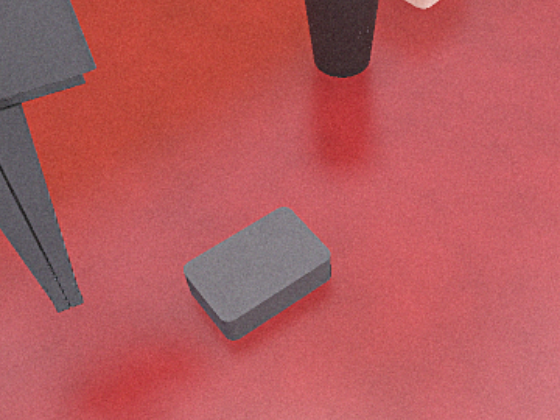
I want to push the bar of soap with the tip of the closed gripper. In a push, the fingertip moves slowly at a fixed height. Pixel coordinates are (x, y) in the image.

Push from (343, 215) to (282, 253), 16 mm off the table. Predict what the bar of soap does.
It slides along with almost no turn.
